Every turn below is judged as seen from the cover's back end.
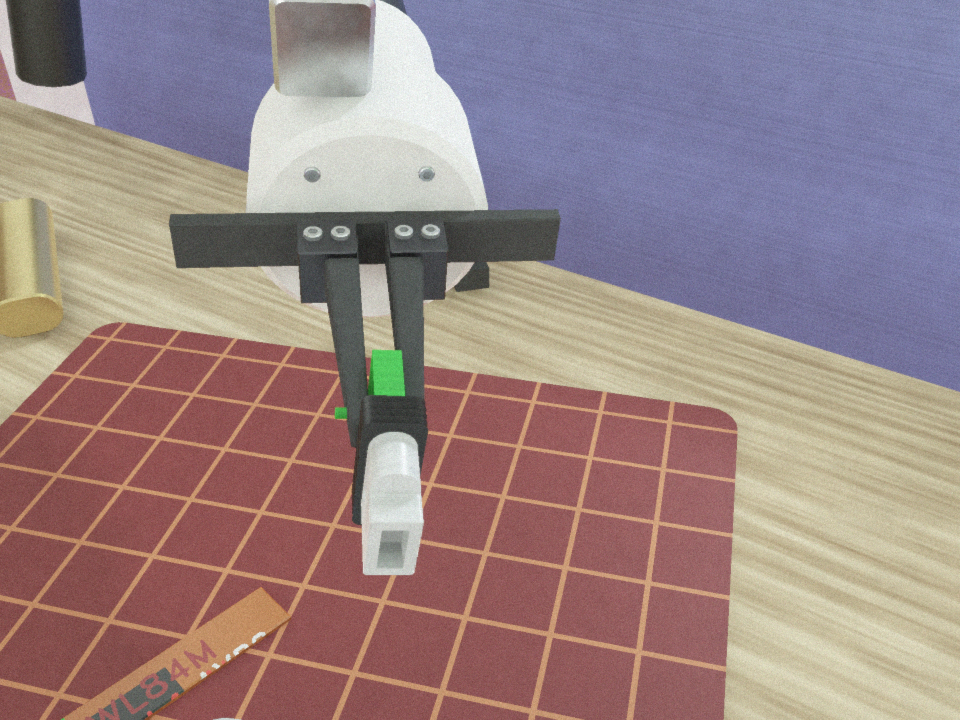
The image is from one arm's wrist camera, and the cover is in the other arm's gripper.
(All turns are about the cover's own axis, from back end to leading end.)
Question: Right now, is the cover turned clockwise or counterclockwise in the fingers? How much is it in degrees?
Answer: Counterclockwise, 5 deg
